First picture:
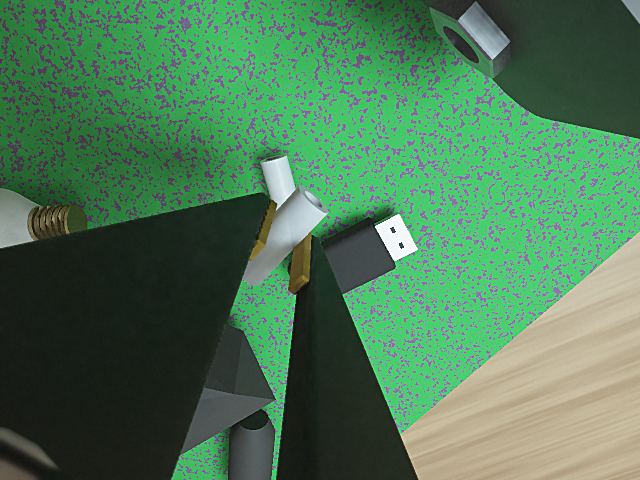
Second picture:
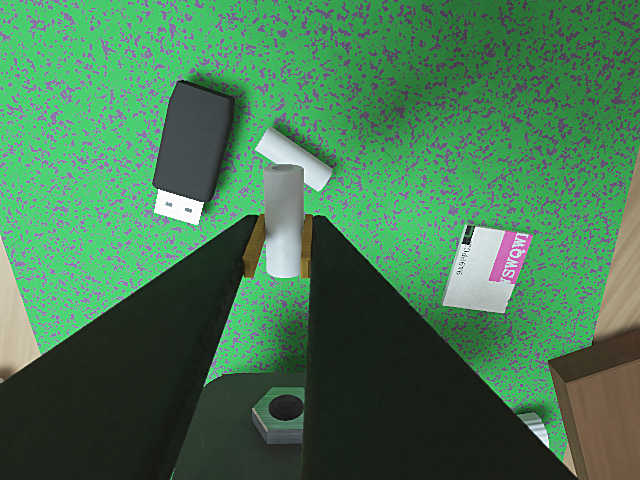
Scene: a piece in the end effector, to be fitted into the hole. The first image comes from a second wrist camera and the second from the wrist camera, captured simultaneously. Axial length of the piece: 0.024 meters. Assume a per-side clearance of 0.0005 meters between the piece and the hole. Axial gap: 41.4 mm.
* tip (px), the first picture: [313, 199]
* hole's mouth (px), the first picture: [460, 45]
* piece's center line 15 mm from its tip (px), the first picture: [269, 246]
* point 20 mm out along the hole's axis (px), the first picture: [385, 124]
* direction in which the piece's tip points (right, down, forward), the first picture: [0.67, -0.69, -0.28]
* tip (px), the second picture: [285, 269]
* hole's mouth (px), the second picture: [286, 407]
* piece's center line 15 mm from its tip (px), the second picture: [284, 207]
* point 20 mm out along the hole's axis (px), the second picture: [285, 344]
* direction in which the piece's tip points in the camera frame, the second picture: [-0.01, 0.93, 0.38]
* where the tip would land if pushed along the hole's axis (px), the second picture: [287, 409]
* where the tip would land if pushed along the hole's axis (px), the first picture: [461, 43]

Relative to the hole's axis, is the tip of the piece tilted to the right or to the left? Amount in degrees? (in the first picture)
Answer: 0°

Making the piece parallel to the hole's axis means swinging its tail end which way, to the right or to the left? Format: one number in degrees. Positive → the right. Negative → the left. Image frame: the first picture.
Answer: 0

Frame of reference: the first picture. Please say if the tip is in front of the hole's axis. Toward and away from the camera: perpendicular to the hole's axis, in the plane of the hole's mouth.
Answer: yes

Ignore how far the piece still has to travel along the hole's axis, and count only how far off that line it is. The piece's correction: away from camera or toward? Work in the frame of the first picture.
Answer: Away from the camera.

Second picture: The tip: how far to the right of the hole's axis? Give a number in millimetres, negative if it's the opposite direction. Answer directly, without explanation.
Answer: 0.2
